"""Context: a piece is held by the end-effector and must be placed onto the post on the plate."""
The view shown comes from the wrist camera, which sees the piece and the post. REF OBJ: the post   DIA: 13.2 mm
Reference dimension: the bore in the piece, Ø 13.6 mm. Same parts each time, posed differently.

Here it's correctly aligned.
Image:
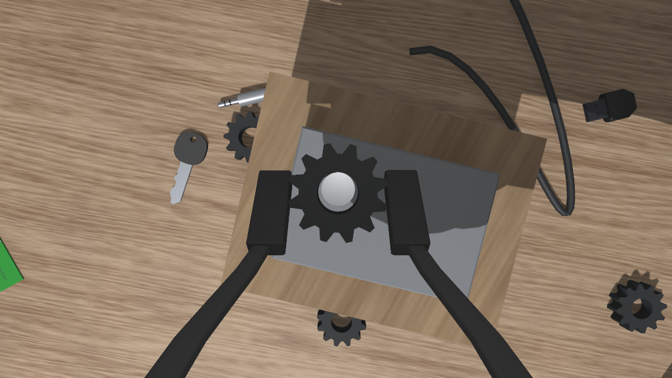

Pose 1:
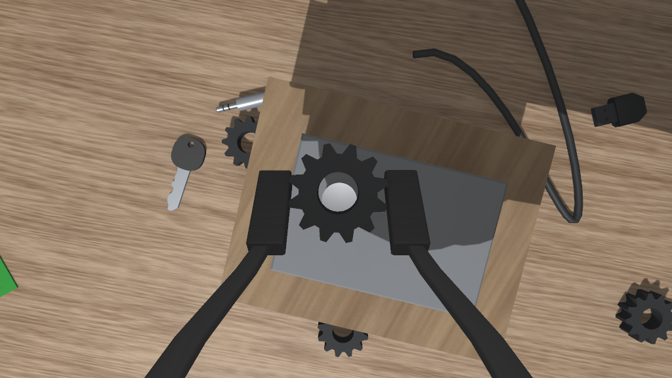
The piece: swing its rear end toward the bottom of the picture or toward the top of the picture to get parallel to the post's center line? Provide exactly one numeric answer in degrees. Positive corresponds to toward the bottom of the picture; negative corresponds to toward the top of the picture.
0
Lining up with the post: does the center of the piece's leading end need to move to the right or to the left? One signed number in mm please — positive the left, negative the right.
-0.4
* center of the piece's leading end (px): (338, 191)
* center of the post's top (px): (339, 200)
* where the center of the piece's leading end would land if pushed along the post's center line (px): (338, 190)

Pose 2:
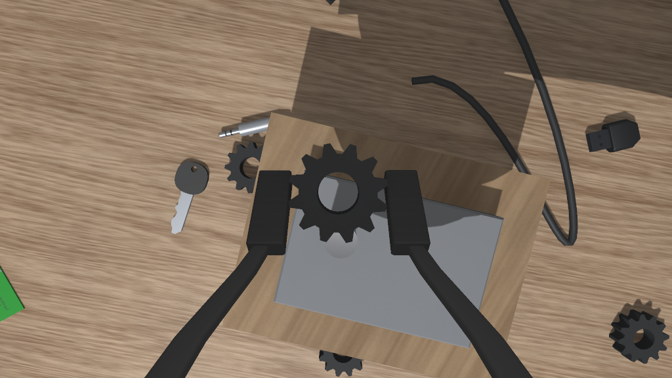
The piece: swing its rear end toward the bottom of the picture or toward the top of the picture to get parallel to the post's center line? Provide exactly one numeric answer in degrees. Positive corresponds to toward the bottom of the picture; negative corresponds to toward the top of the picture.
0
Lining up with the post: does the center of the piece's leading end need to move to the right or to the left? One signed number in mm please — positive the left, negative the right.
-1.1
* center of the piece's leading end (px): (338, 191)
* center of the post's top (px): (340, 241)
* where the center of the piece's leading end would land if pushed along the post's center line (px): (338, 189)

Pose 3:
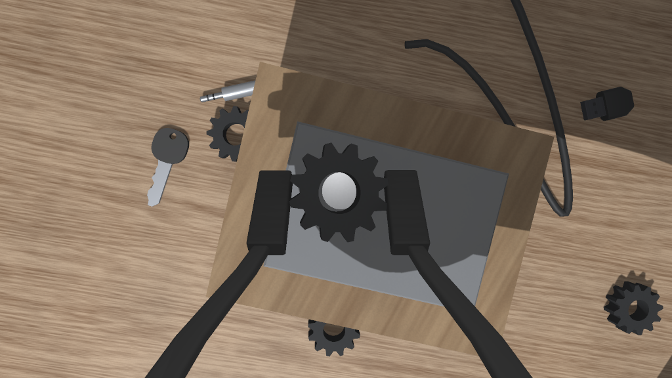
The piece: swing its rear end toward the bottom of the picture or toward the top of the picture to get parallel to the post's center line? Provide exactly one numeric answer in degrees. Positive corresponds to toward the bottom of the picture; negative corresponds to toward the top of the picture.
+1
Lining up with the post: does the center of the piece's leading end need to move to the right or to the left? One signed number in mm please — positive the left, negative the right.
-1.6
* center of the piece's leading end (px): (336, 191)
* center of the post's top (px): (340, 190)
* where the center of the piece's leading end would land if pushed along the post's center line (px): (336, 191)

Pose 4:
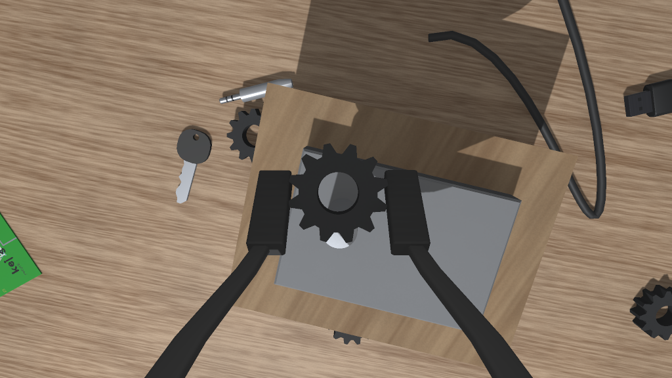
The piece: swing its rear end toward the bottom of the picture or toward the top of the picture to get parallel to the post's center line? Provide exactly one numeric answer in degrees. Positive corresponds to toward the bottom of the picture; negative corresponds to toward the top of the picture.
+8
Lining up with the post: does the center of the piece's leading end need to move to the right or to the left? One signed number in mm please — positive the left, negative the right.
-0.2
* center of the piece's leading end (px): (338, 191)
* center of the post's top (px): (339, 231)
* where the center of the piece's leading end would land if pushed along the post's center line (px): (338, 189)

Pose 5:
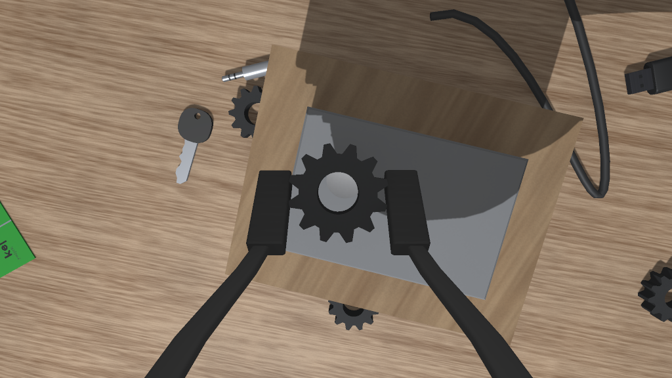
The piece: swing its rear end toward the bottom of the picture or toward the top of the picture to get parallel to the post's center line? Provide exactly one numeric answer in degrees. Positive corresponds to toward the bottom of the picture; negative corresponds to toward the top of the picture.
+5
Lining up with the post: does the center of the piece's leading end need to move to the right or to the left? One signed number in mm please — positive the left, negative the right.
-2.2
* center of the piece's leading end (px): (338, 191)
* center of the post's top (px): (344, 180)
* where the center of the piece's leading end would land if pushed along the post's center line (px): (338, 190)

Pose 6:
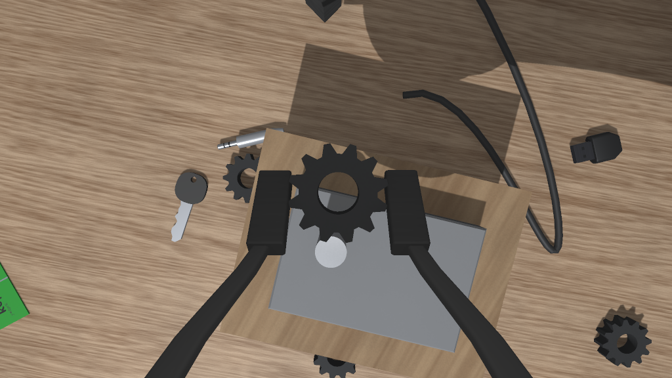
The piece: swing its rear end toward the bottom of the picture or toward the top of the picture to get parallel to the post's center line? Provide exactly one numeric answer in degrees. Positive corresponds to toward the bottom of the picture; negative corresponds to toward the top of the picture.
0
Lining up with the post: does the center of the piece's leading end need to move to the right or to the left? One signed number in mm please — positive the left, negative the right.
+3.0
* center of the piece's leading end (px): (338, 191)
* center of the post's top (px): (330, 252)
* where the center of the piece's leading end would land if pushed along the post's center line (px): (338, 188)

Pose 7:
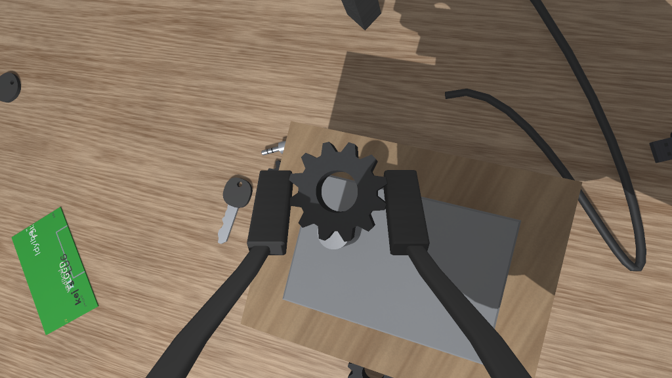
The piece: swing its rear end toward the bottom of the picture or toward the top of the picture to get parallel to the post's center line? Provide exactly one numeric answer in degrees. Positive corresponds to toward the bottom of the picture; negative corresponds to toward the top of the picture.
-3
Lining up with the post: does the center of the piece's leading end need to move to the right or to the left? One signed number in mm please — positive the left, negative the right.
+7.6
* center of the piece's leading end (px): (340, 191)
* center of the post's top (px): (333, 232)
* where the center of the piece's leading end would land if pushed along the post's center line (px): (352, 194)
